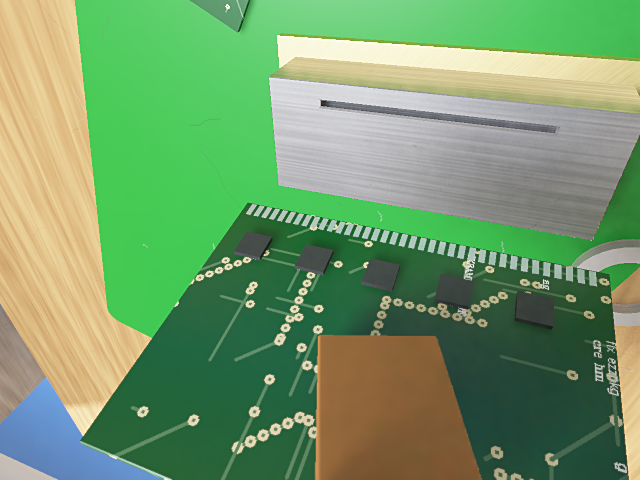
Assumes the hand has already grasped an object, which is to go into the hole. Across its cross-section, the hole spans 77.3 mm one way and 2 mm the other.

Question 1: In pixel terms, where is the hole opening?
(429, 116)

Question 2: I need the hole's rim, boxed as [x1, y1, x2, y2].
[323, 101, 552, 133]

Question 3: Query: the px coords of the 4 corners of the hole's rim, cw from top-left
(323, 101), (552, 127), (550, 133), (323, 107)

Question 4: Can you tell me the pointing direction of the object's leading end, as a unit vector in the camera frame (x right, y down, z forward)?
[0.34, -0.69, 0.64]

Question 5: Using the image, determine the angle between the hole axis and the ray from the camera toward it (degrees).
23.0

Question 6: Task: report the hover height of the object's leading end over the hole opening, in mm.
67.5

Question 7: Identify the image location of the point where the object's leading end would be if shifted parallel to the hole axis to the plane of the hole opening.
(448, 116)

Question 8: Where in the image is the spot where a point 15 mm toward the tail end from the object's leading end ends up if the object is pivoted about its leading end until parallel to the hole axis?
(392, 281)

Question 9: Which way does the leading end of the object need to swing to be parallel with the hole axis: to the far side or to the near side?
far side

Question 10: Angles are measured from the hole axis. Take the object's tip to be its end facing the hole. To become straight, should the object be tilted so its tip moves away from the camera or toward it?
It should be tilted so its tip moves away from the camera.

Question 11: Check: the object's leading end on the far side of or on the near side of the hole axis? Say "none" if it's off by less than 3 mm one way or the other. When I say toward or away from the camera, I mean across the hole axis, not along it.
none

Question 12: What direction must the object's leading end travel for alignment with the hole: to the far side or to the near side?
far side

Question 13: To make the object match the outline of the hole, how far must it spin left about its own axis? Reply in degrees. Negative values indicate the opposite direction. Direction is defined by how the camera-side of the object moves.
0.0
